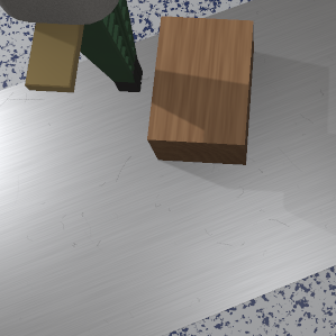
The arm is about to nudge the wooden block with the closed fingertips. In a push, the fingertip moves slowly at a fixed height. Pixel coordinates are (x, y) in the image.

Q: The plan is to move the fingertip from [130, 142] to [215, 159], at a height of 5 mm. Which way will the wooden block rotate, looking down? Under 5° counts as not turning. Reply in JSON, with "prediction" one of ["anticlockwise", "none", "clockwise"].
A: {"prediction": "anticlockwise"}
